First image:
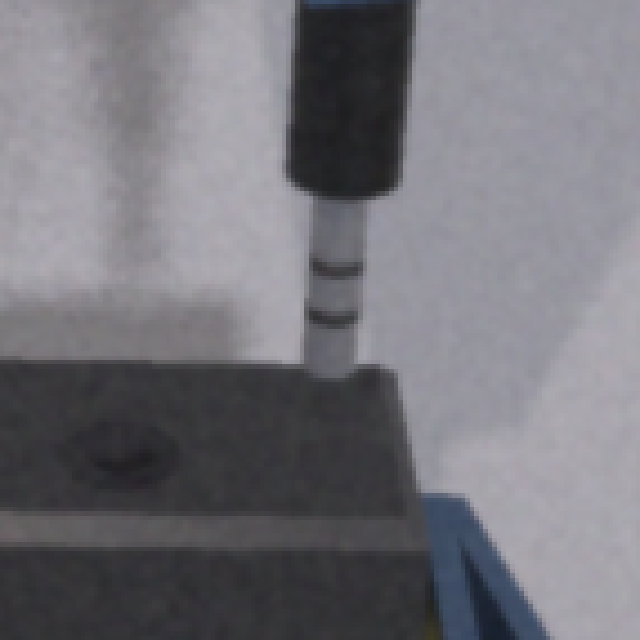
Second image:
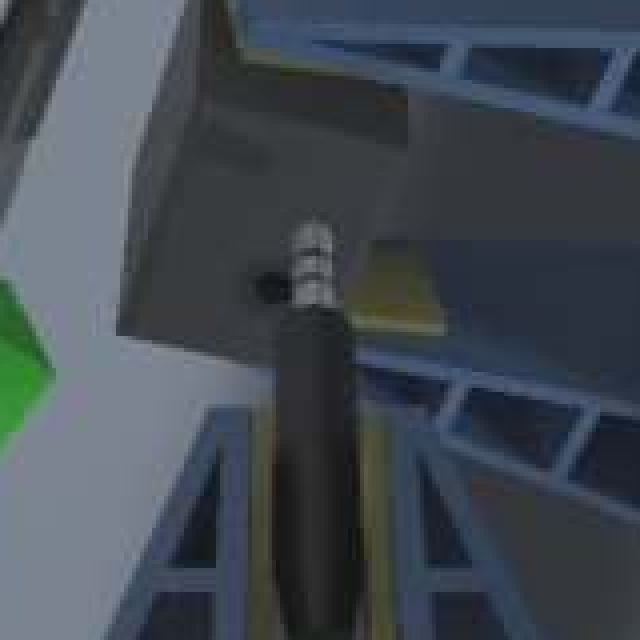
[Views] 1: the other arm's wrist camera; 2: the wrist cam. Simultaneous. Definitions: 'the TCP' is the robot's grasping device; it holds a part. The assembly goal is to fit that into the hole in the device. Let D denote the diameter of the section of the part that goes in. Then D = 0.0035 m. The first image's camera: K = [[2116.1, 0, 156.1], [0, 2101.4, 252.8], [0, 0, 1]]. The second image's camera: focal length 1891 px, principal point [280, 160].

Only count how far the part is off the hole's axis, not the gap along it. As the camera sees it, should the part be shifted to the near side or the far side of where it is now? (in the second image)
the far side
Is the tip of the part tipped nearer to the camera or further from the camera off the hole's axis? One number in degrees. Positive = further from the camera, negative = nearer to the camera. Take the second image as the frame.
0
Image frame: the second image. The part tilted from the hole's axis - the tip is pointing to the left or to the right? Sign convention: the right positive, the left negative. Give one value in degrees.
0
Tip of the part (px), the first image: [328, 370]
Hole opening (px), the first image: [120, 455]
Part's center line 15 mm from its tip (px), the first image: [344, 160]
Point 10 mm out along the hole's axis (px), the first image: [122, 323]
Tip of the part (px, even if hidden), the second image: [312, 233]
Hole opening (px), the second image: [272, 288]
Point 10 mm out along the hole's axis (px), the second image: [272, 356]
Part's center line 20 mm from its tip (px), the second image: [315, 382]
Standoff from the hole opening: 6.7 mm
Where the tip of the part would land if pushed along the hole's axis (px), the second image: [311, 189]
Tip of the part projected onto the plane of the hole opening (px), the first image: [321, 458]
